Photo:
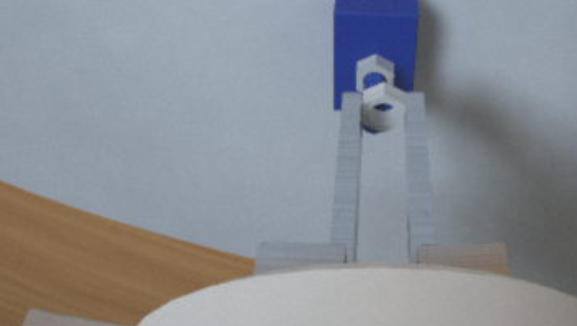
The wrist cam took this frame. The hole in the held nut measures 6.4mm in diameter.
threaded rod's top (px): (373, 125)
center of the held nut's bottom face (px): (383, 100)
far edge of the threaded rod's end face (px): (373, 134)
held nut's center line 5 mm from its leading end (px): (383, 114)
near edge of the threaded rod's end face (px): (373, 116)
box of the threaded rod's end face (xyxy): [361, 116, 385, 134]
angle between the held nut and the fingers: 0°
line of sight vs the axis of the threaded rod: 40°
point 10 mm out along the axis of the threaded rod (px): (372, 153)
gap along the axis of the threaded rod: 1.2 mm
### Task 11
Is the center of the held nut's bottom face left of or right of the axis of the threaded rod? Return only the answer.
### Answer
right
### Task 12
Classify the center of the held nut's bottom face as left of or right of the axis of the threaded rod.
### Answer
right
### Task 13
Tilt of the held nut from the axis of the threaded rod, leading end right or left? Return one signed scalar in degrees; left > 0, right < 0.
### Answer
0
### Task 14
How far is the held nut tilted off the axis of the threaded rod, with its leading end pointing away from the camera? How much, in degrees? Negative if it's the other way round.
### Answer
0
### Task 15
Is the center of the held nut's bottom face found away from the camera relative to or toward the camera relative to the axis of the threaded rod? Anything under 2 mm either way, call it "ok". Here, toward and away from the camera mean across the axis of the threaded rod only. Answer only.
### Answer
toward
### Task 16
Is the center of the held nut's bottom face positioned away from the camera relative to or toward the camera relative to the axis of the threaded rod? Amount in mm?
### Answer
toward, 8.8 mm
